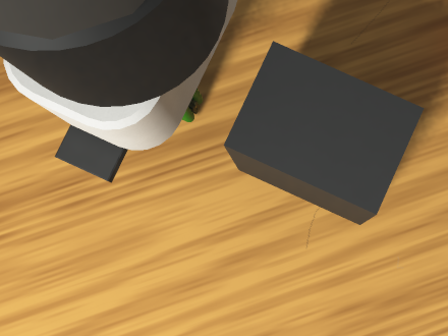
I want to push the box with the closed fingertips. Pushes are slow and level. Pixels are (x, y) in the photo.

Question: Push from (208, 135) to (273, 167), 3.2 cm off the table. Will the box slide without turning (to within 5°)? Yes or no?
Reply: No
